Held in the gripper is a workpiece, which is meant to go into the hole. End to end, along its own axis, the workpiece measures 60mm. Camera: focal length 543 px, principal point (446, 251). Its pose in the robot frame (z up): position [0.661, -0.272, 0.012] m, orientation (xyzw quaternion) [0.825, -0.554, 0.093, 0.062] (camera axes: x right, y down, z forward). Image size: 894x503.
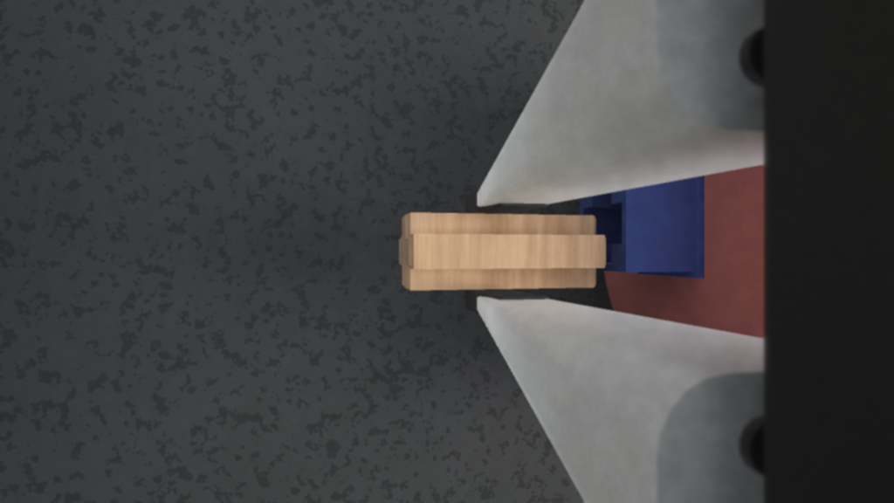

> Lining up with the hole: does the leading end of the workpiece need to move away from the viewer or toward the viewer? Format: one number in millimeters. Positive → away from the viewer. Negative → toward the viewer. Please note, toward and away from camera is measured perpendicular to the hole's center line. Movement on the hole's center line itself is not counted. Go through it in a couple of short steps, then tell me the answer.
Tip at (590, 251), hole at (601, 224)
Gap along the axis ≈ 6.7 mm
Pushed straight in, it lands at (609, 251)
Its miss has a component of 8.3 px toward the viewer
Scale that way ≈ 1.55 px/mm
Offset = 8.3 / 1.55 = 5.4 mm
Answer: 5.4

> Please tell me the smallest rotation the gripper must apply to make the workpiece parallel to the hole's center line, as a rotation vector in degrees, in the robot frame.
[0, 0, 0]

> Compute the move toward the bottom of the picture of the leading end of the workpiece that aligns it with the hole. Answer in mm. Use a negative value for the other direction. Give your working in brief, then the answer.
Tip at (590, 251), hole at (601, 224)
Gap along the axis ≈ 6.7 mm
Pushed straight in, it lands at (609, 251)
Its miss has a component of 26.5 px toward the bottom of the picture
Scale that way ≈ 3.07 px/mm
Offset = 26.5 / 3.07 = 8.6 mm
Answer: -8.6

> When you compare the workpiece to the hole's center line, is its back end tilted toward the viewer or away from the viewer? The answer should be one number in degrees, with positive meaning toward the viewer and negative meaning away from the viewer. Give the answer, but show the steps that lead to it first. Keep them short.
If it were straight, the workpiece would be seen about 62° from end-on
It's seen about 62° from end-on
Its back end leans 62 - 62 = 0°
Answer: 0

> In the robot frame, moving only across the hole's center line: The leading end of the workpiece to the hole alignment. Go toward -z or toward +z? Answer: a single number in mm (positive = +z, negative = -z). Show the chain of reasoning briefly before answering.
Move toward the bottom of the picture ≈ -8.6 mm, along [-0.93, -0.38, -0.03]
Move away from the viewer ≈ 5.3 mm, along [0.03, 0.01, -1.00]
z: -8.6 × -0.03 + 5.3 × -1.0 = -5.0 mm
Answer: -5.0

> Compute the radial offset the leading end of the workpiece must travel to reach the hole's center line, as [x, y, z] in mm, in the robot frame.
[8.1, 3.3, -5.1]

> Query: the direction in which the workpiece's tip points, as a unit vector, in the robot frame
[0.38, -0.93, 0.00]

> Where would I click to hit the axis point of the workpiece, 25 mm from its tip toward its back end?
(516, 251)

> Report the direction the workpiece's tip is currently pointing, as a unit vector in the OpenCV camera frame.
[0.97, 0.00, 0.22]

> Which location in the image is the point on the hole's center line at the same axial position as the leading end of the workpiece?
(582, 224)

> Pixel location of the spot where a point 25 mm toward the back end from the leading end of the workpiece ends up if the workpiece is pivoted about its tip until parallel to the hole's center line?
(516, 251)

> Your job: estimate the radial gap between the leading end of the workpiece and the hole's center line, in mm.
10.1

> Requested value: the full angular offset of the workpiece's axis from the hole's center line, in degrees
0
